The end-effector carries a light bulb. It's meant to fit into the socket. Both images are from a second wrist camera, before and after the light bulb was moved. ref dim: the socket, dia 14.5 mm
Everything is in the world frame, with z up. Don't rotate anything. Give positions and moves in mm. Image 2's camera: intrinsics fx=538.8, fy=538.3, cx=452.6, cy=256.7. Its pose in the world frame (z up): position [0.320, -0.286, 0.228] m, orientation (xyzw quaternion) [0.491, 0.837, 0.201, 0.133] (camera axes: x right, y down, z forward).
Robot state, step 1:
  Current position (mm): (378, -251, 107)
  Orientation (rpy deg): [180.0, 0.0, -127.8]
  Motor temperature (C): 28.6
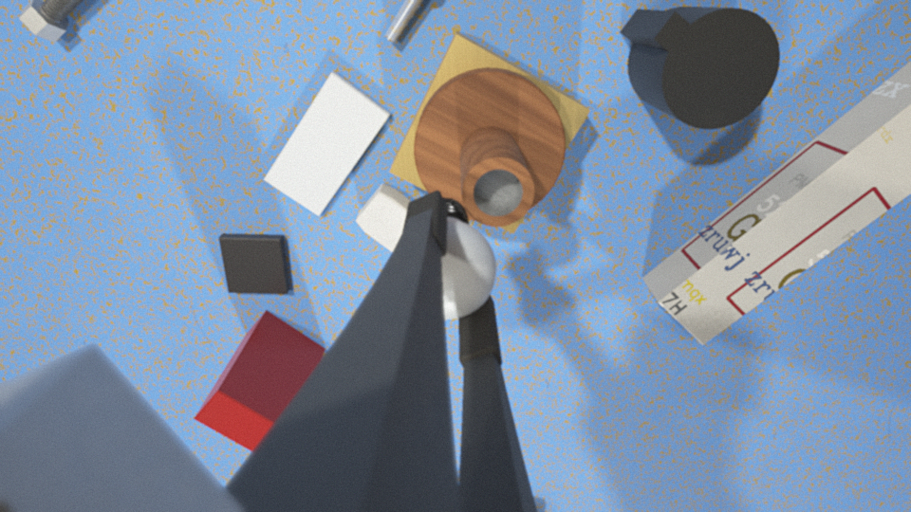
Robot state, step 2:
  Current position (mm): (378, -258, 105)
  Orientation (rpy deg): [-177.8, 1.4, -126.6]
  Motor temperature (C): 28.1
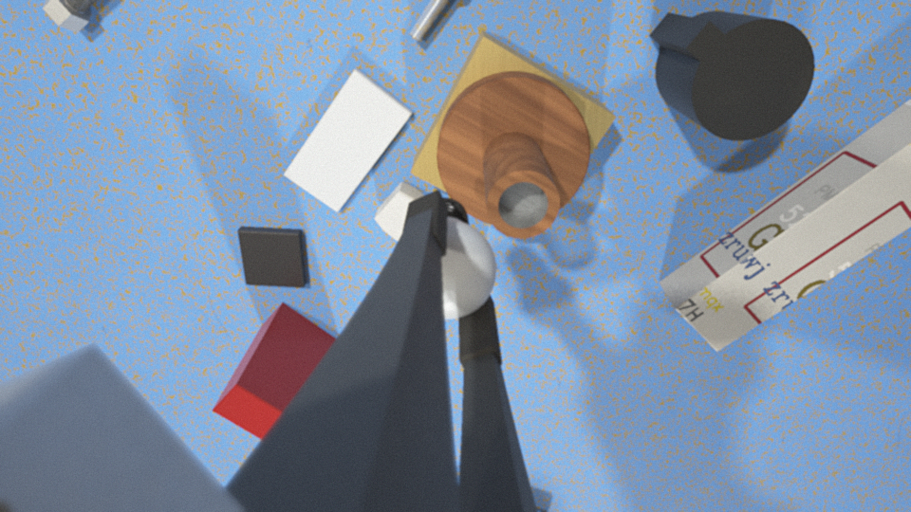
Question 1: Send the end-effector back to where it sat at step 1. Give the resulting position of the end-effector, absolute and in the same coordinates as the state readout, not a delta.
(378, -251, 107)
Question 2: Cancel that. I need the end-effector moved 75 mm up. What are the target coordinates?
(378, -258, 180)
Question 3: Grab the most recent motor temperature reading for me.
28.1 C
